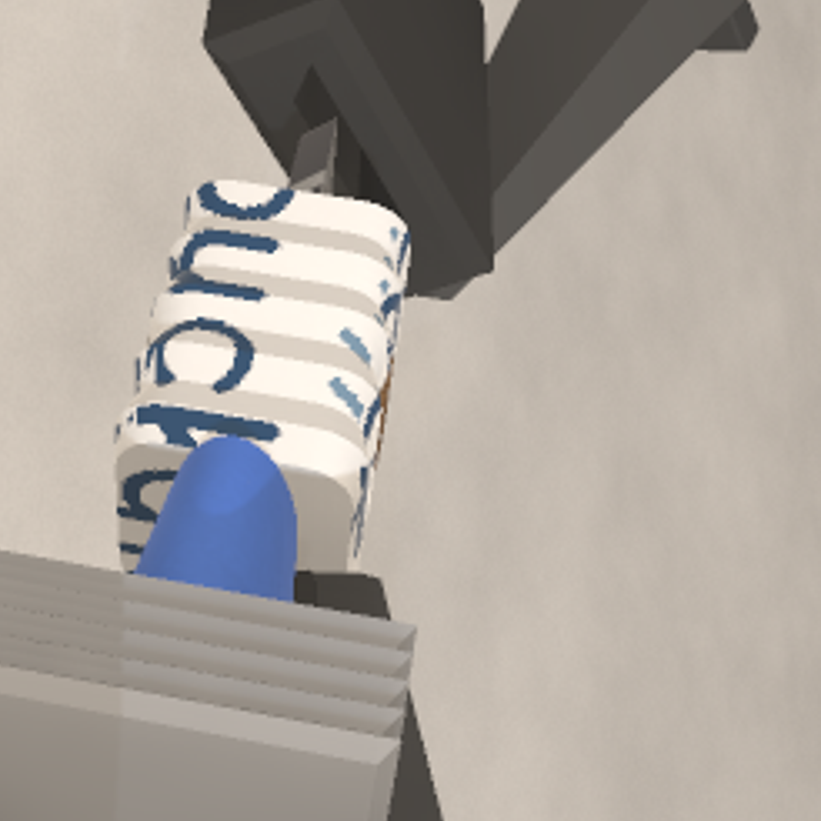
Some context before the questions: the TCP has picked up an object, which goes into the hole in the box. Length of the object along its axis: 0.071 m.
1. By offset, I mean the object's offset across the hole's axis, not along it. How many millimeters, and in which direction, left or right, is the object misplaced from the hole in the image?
3 mm, left

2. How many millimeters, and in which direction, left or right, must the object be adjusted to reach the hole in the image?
3 mm, right

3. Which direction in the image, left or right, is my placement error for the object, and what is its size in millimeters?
Left, 3 mm

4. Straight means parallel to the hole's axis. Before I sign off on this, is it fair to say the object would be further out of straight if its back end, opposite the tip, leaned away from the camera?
Yes

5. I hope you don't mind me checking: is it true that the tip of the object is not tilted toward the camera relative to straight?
No

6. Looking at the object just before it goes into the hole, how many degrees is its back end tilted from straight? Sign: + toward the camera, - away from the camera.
-4°

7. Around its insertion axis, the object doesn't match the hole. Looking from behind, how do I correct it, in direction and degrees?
Counter-clockwise by 30°

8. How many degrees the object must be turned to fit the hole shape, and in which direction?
30° counterclockwise

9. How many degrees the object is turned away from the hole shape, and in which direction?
30° clockwise

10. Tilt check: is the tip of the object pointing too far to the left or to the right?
right

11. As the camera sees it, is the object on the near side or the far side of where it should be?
the near side

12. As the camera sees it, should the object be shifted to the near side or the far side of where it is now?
the far side

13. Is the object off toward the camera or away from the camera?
toward the camera
